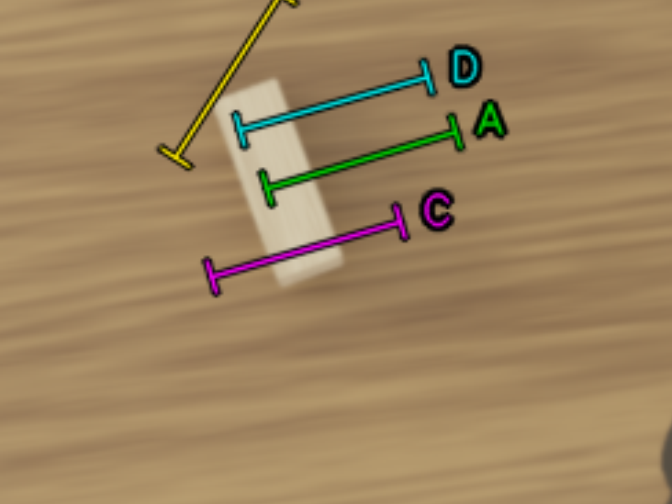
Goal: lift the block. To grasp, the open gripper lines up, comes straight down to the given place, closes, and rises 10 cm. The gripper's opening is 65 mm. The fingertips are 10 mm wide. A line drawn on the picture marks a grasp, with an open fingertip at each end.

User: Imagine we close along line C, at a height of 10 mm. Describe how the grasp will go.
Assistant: It's held firmly, and lifts cleanly.
